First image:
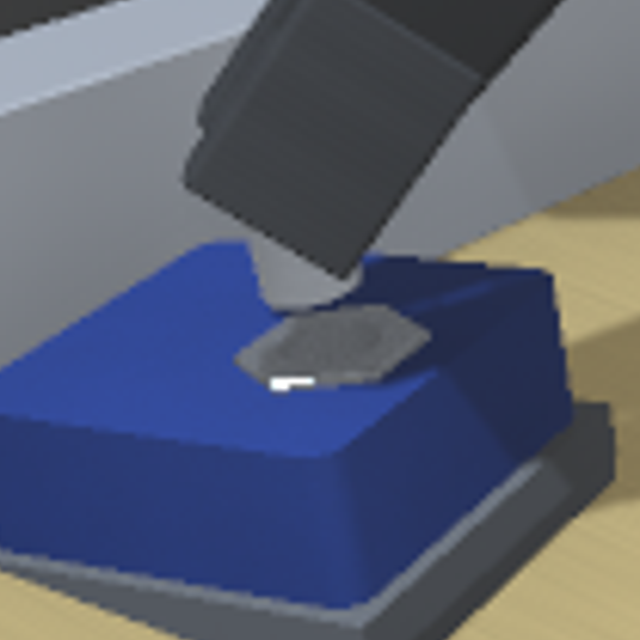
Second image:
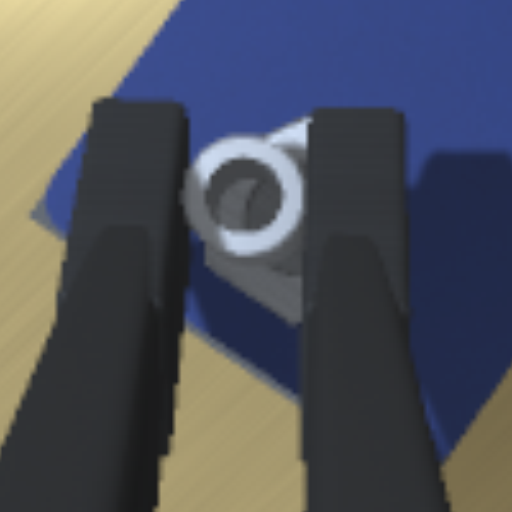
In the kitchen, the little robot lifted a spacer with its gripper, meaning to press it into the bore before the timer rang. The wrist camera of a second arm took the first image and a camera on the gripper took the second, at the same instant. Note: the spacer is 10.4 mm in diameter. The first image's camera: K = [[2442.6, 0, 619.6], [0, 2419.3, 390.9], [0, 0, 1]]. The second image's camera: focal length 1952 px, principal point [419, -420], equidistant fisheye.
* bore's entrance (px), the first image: [330, 341]
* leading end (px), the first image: [312, 287]
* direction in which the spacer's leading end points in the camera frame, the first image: [0.18, 0.89, 0.43]
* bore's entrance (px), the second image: [302, 219]
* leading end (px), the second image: [253, 212]
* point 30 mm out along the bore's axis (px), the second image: [297, 212]
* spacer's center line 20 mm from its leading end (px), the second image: [244, 195]
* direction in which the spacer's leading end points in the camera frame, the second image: [-0.04, 0.39, 0.92]
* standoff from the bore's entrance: 8 mm
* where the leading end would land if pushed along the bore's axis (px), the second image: [256, 214]
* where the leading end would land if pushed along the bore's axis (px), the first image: [326, 358]

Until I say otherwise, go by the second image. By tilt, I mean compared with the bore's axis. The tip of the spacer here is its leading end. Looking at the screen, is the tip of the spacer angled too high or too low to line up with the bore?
Too low

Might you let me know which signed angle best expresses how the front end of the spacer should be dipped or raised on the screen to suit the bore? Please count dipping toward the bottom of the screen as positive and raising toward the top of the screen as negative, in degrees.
-2.8°

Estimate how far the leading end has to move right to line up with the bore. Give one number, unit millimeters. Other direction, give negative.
4

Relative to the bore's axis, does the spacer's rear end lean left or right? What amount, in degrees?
left, 0.1°
